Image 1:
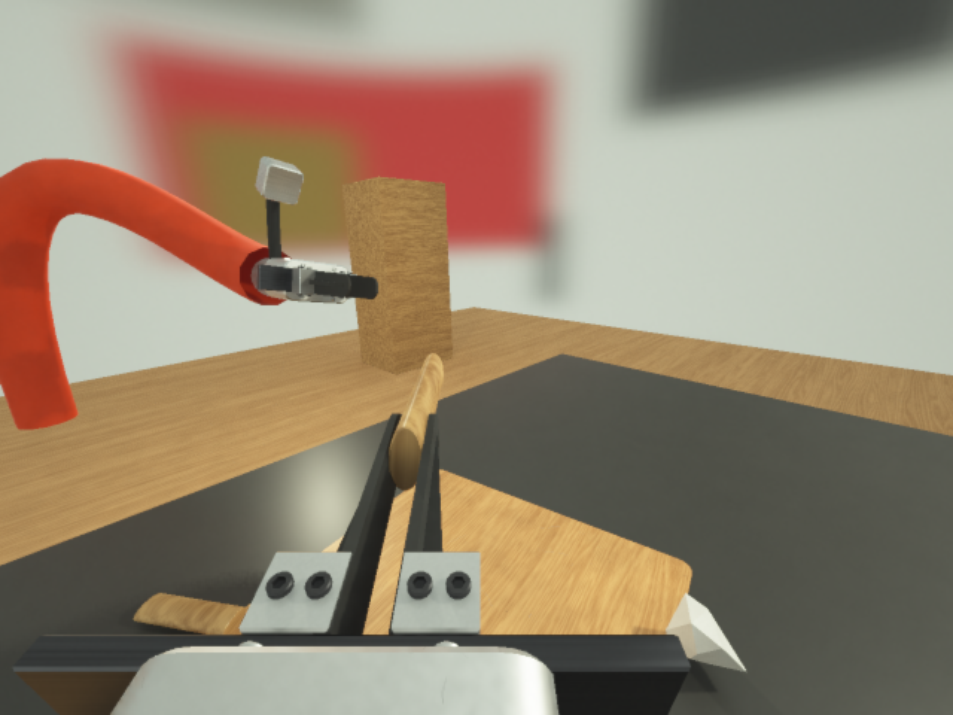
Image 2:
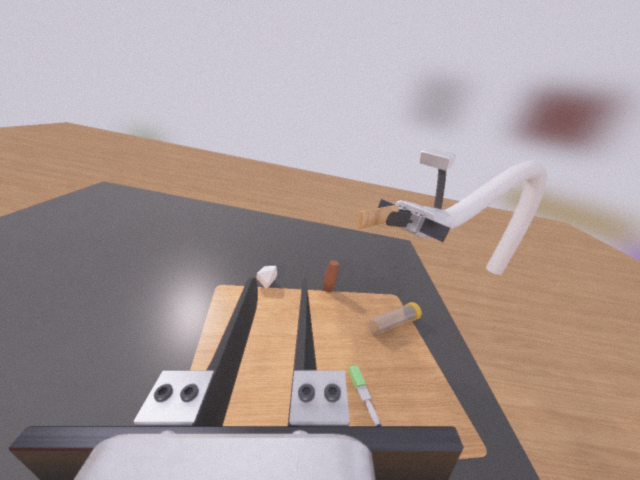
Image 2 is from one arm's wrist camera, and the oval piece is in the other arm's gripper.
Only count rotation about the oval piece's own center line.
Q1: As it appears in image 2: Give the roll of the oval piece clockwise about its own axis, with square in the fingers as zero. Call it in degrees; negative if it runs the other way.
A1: -5

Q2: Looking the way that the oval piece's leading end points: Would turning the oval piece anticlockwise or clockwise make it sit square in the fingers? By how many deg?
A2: 5° anticlockwise
